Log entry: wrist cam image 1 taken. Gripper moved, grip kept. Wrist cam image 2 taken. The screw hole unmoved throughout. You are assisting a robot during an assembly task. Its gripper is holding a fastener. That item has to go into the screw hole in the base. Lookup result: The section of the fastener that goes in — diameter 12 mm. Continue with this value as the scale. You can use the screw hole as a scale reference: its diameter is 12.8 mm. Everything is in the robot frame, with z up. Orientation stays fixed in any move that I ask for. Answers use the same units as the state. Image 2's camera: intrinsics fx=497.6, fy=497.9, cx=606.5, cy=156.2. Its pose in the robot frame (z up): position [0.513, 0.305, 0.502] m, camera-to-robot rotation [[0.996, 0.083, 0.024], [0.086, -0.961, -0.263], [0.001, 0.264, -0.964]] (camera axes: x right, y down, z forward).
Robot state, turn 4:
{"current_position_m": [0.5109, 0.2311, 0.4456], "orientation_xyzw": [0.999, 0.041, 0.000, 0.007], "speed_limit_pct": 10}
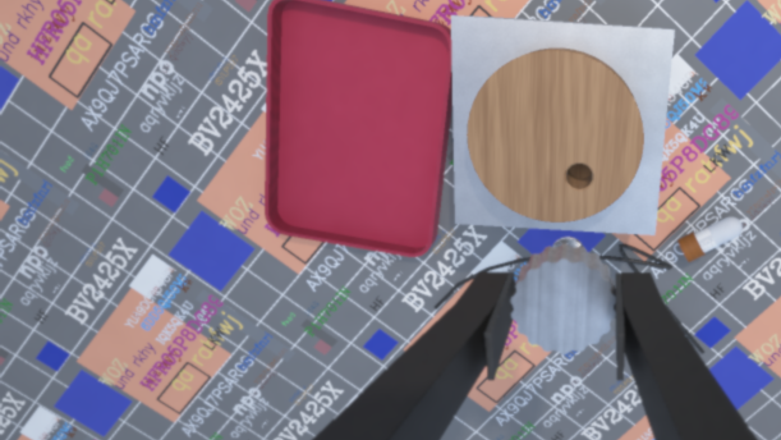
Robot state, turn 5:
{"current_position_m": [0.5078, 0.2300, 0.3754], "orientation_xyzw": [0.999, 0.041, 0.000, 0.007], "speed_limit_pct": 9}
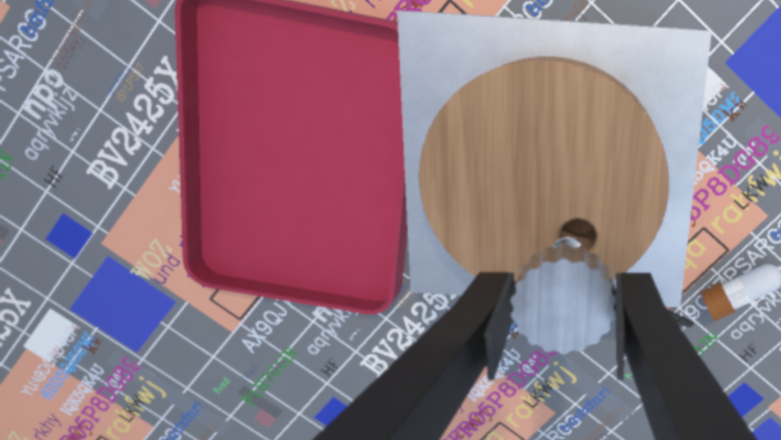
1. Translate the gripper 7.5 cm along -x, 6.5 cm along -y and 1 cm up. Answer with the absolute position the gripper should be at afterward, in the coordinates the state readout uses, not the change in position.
[0.4328, 0.1650, 0.3854]
